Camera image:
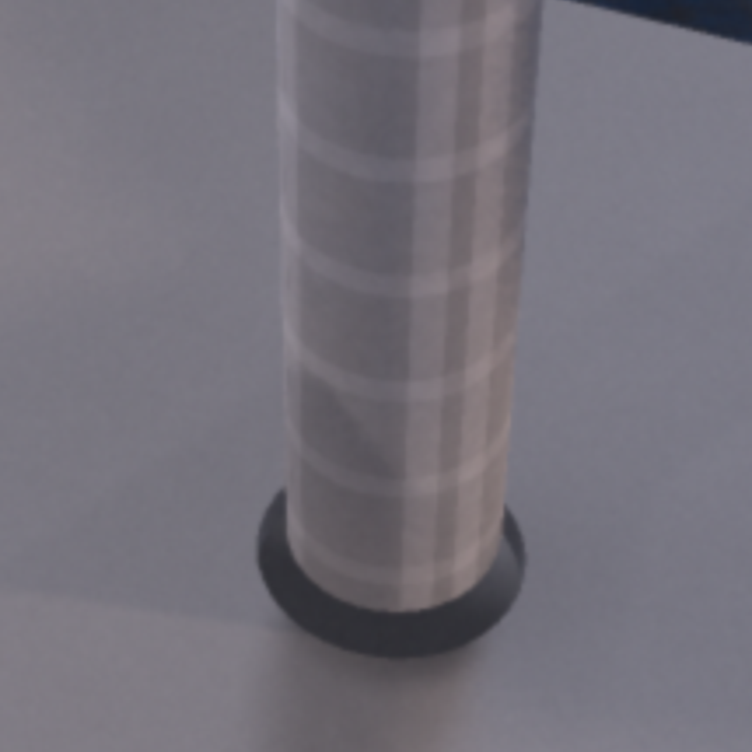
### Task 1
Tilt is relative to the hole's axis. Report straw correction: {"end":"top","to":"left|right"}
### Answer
{"end":"top","to":"right"}
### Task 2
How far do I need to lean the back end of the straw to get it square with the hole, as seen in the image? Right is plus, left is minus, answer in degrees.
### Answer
3°
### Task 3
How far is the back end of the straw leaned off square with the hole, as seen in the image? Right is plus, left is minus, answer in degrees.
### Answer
-3°
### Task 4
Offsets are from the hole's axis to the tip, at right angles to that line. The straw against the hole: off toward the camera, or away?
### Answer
toward the camera
